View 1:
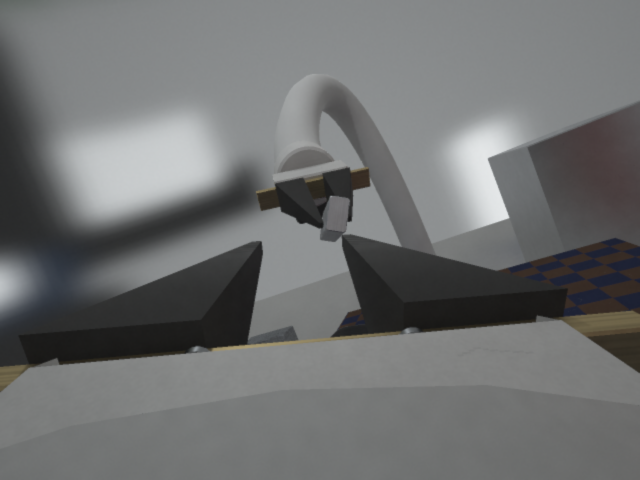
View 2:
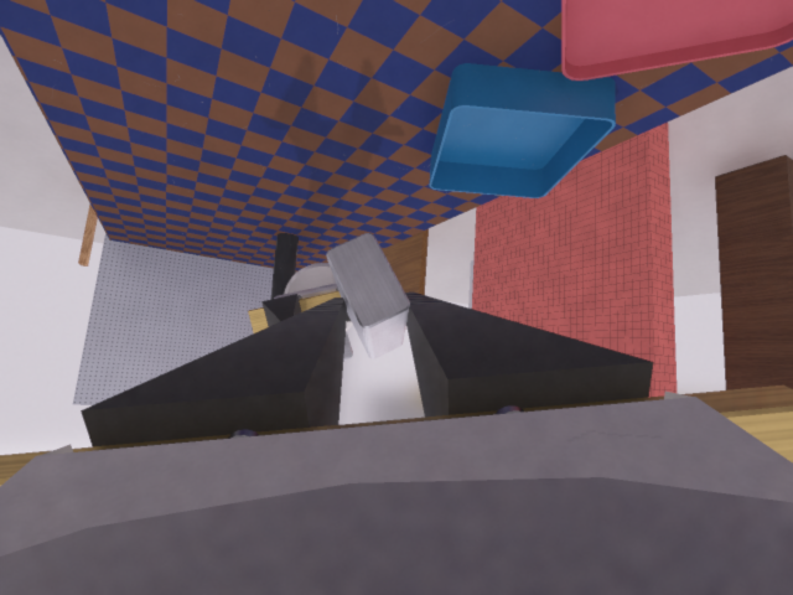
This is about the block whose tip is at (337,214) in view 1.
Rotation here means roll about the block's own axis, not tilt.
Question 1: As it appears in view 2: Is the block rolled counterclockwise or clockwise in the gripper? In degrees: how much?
22° counterclockwise
